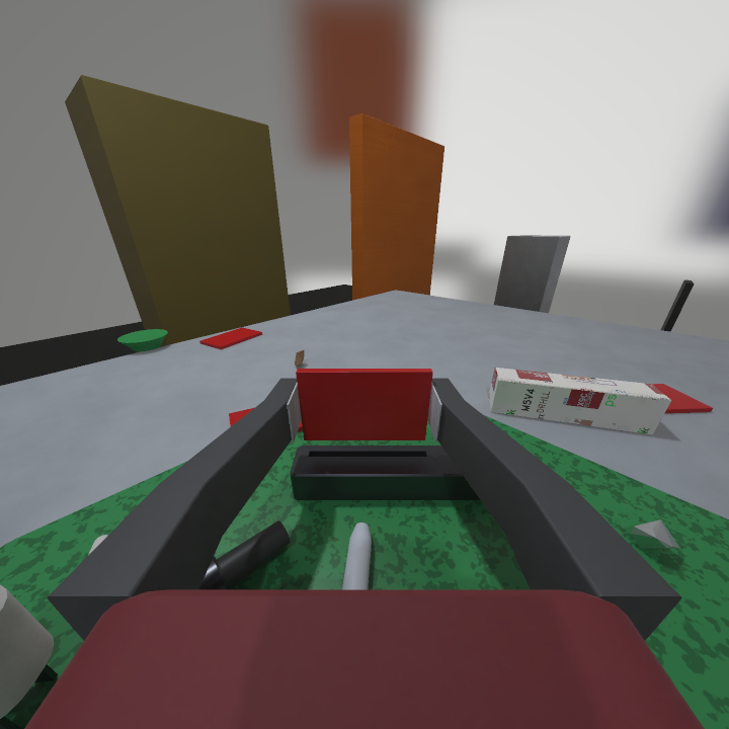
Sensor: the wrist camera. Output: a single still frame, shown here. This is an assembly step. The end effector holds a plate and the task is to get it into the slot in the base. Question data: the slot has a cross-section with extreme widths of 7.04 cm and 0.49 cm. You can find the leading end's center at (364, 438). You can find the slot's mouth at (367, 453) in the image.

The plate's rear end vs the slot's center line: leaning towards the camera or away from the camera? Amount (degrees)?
0°
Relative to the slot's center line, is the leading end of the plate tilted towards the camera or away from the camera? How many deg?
0°
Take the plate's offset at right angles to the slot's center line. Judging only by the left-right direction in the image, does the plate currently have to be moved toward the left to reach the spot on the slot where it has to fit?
No
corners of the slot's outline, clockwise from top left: (309, 450), (425, 450), (427, 456), (308, 456)
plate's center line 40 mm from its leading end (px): (364, 376)
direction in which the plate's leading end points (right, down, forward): [0.00, 0.89, 0.45]
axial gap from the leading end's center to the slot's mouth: 11.6 mm
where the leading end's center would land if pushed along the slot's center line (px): (364, 453)
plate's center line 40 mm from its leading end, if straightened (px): (364, 376)
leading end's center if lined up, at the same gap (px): (367, 438)
